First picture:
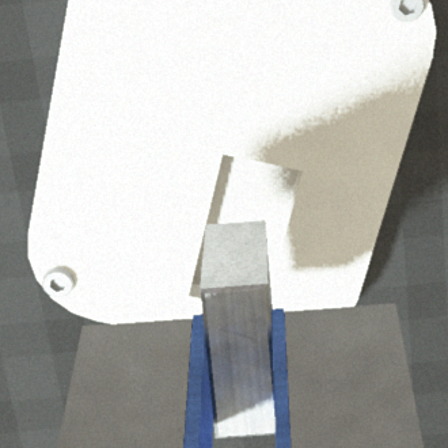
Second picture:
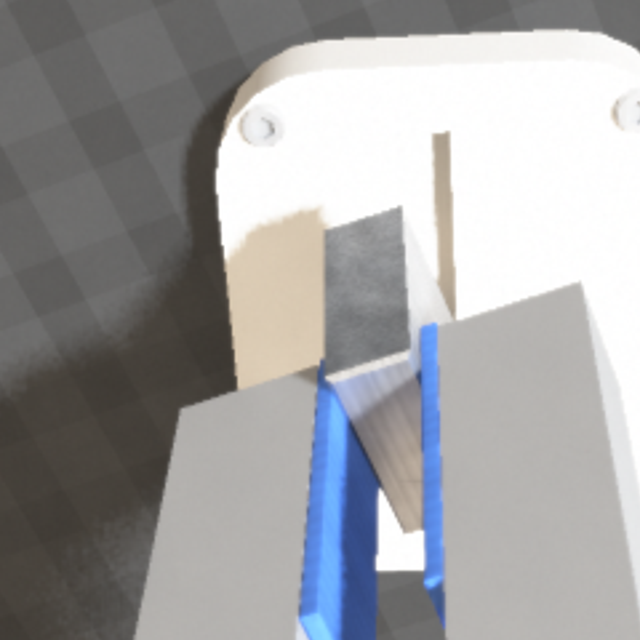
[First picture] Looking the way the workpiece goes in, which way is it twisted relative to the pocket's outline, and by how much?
Counterclockwise, 18°
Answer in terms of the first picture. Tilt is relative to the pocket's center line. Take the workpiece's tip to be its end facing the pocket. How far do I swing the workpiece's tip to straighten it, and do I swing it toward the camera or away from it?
7°, toward the camera
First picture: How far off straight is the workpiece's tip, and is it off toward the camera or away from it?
7°, away from the camera
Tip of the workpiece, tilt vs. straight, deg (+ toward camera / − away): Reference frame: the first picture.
-7°
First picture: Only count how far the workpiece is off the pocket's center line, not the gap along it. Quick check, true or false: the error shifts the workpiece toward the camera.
False
